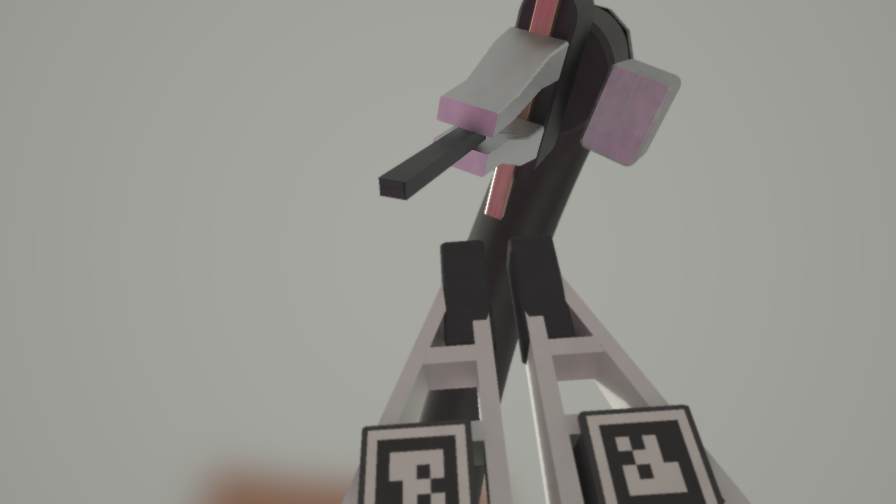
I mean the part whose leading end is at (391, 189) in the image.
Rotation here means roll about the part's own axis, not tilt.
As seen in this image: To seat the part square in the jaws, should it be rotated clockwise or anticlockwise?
Clockwise
